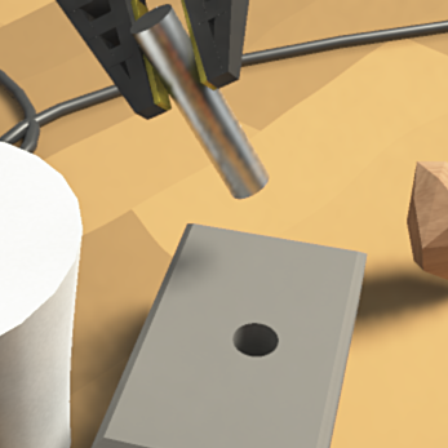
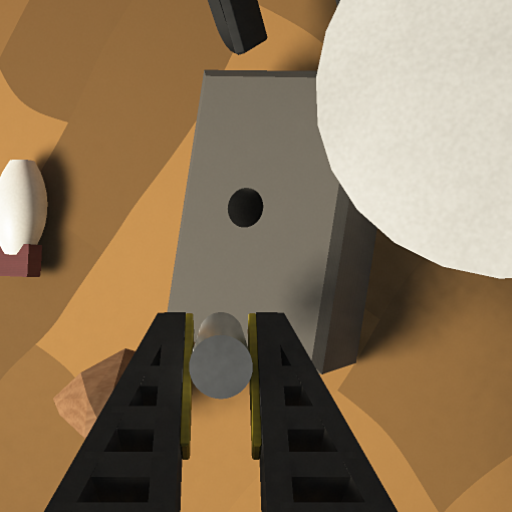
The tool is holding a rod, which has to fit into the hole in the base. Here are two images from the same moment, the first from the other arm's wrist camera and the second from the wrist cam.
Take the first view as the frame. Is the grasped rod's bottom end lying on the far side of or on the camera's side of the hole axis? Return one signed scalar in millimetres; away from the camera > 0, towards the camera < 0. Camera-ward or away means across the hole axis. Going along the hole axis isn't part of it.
25
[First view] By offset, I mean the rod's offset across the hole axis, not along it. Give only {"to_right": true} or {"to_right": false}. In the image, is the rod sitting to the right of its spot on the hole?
{"to_right": false}
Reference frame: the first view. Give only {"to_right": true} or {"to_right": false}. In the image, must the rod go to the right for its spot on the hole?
{"to_right": true}
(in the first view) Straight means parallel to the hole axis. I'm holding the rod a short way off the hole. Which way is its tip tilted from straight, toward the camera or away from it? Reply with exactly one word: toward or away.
toward
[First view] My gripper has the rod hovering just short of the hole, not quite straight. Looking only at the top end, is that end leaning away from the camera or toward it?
Away from the camera.
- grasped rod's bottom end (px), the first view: (250, 184)
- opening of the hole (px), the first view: (255, 339)
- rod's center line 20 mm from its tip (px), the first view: (198, 98)
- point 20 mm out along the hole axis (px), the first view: (260, 257)
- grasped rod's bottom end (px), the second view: (220, 334)
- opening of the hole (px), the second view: (245, 207)
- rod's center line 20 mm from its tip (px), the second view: (220, 349)
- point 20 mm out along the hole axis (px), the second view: (195, 195)
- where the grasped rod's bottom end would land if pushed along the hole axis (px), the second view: (257, 329)
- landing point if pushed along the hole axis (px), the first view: (247, 246)
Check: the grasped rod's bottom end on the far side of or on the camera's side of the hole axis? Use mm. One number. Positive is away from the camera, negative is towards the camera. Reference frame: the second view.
-5
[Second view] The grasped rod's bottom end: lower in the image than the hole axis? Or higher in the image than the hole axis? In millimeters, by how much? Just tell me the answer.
25 mm lower
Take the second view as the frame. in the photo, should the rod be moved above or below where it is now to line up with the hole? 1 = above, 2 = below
1
